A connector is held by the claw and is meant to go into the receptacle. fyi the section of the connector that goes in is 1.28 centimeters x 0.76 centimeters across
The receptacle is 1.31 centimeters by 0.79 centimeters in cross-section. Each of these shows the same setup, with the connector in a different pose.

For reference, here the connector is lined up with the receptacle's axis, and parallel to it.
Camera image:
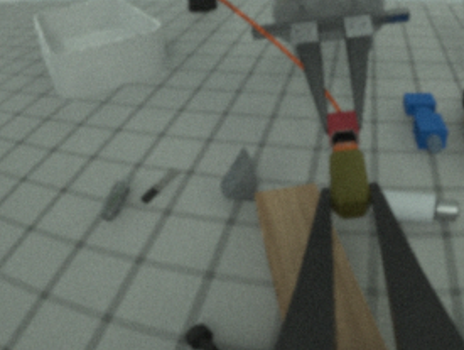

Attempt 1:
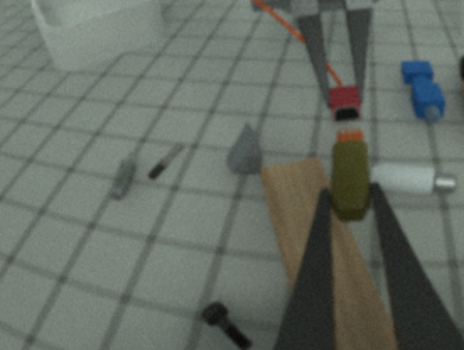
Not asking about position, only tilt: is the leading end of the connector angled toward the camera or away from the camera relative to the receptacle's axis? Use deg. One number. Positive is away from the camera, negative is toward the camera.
-5
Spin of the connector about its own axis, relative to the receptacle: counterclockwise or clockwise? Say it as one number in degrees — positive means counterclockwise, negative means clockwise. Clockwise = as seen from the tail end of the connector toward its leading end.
0
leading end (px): (349, 134)

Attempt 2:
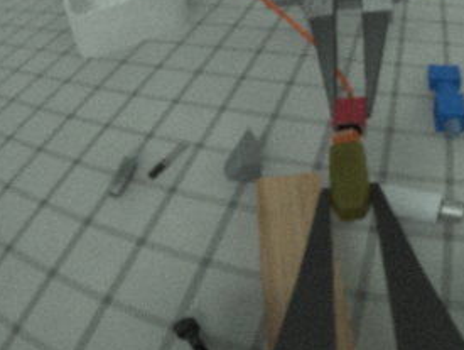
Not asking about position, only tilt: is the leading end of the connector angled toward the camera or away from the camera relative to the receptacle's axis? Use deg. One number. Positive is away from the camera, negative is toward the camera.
-1
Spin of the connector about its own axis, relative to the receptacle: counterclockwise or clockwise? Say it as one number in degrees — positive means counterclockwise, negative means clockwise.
6
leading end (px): (345, 136)

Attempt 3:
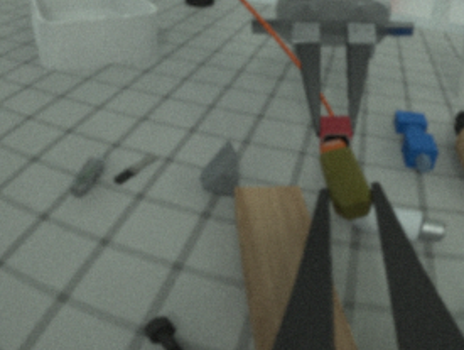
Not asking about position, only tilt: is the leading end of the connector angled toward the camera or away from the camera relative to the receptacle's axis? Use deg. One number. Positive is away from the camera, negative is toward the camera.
-5
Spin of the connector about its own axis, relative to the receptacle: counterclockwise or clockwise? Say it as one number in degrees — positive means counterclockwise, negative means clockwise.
12
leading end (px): (332, 147)

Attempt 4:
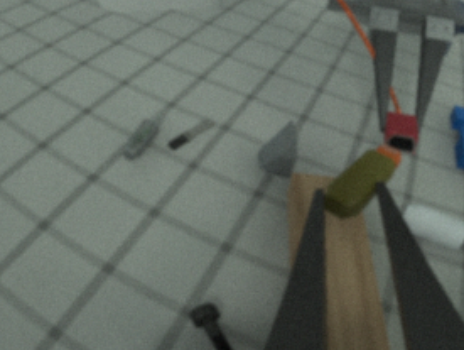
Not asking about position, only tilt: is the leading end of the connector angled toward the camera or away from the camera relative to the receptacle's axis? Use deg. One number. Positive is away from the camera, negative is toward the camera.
6
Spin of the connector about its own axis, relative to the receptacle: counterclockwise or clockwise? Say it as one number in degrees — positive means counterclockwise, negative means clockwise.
-4
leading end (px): (389, 153)

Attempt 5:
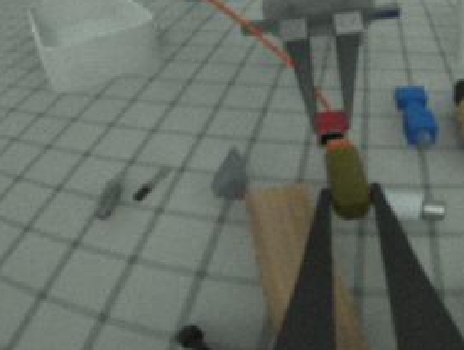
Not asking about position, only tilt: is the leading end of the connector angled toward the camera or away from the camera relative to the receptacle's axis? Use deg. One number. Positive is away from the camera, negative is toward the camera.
-1
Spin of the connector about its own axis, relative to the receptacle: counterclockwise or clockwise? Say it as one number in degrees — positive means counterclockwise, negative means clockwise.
2
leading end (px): (338, 145)

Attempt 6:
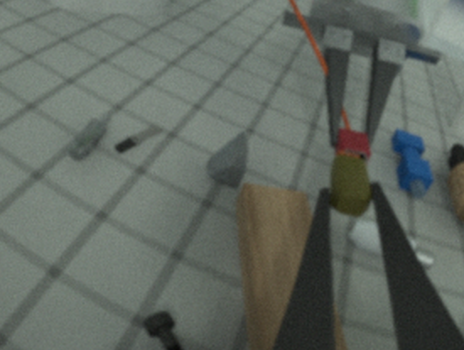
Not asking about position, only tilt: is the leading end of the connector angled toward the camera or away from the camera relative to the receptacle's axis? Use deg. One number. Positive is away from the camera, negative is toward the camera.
8
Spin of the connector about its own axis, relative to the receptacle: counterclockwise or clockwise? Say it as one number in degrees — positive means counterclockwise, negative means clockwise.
1
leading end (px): (347, 158)

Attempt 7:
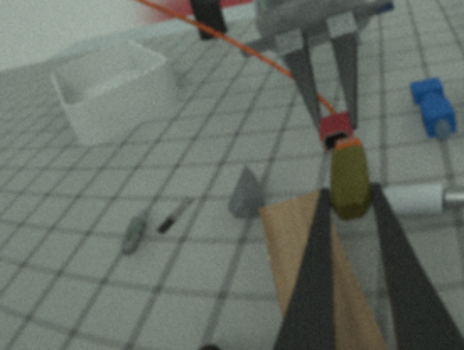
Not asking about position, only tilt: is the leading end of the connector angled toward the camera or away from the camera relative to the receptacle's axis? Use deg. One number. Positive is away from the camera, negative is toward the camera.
-4
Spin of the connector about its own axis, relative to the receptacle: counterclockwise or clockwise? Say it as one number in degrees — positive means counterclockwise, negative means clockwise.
-1
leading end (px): (348, 144)
